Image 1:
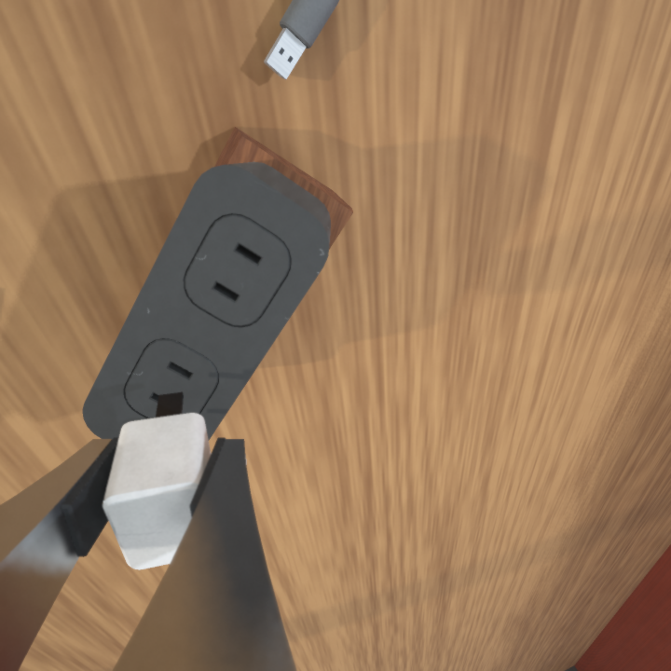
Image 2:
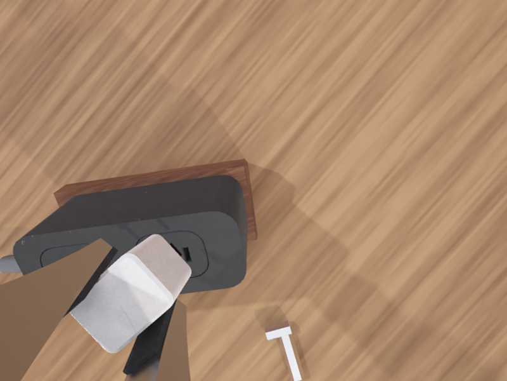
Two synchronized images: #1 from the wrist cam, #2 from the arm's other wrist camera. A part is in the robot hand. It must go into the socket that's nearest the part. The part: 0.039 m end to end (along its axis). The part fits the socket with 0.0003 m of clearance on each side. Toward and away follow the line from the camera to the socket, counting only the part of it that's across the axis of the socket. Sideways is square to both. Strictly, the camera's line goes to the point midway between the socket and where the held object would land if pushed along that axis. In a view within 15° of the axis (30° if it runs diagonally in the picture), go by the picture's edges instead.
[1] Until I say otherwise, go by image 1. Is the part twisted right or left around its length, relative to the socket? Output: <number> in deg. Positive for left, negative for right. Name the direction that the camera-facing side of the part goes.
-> 33
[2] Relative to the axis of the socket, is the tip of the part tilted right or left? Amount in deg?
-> Left, 17 degrees
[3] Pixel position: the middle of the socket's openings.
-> (170, 386)
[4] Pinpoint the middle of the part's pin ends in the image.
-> (175, 411)
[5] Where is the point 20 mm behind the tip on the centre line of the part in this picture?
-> (170, 465)
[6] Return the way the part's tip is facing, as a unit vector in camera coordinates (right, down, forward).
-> [-0.24, -0.52, 0.82]
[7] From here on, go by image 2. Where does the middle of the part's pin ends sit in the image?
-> (164, 259)
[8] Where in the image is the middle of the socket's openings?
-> (172, 256)
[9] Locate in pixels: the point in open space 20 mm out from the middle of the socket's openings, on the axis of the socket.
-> (159, 288)
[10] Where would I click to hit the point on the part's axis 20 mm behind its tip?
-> (144, 279)
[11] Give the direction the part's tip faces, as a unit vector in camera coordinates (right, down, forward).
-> [0.04, -0.11, 0.99]
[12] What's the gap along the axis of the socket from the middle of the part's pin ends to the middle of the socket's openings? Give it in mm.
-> 9.5 mm
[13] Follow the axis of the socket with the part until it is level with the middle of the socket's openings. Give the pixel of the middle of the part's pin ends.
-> (169, 246)
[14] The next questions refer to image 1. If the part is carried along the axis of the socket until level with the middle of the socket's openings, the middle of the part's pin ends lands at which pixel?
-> (186, 394)
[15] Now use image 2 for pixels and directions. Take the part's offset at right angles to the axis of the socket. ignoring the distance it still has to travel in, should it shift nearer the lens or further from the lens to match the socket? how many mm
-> further from the lens, 4.4 mm
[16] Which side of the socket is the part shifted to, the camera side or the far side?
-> The camera side, 4.4 mm.
